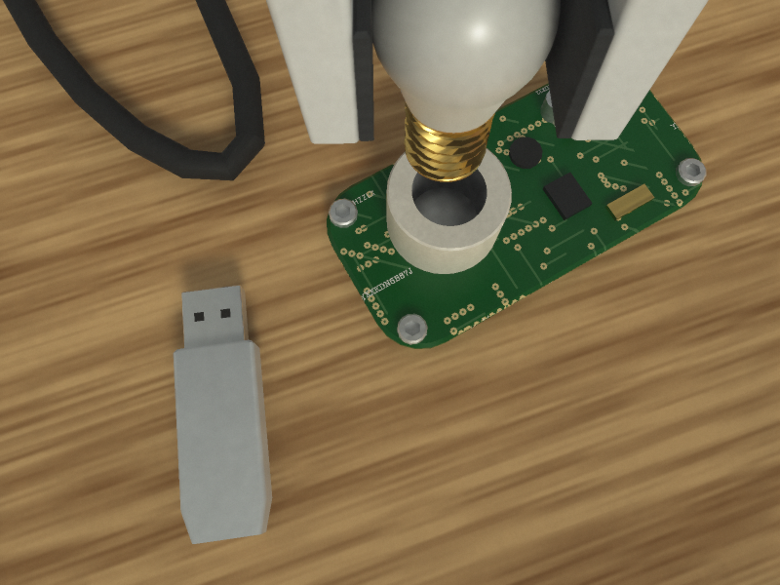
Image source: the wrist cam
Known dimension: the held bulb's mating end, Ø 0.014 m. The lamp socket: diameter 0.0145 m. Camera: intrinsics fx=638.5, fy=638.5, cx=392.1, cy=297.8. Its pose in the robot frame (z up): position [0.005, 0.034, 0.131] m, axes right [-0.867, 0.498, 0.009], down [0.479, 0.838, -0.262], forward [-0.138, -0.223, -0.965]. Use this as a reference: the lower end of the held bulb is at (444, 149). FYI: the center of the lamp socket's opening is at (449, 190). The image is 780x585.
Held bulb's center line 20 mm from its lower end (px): (455, 65)
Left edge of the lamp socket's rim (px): (412, 183)
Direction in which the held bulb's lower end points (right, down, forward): [0.00, 0.37, 0.93]
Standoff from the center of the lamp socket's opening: 15.2 mm
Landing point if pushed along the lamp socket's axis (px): (437, 187)
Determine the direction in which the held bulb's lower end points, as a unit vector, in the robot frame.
[0.05, 0.10, -0.99]
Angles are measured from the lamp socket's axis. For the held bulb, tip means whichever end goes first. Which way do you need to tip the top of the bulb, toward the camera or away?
toward
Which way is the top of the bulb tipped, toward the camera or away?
away
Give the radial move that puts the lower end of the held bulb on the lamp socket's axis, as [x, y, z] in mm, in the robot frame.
[-1.6, 1.7, 0.0]
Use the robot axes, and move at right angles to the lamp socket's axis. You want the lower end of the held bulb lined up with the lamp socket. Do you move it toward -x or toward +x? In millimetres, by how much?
-x, 1.6 mm
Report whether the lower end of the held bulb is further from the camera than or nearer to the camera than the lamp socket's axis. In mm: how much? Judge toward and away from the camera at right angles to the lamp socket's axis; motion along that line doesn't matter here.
Further, 0.2 mm
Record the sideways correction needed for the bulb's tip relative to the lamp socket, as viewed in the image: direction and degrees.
Left, 1.6°
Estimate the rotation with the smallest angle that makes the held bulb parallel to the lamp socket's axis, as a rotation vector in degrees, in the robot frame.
[-6, 3, 0]
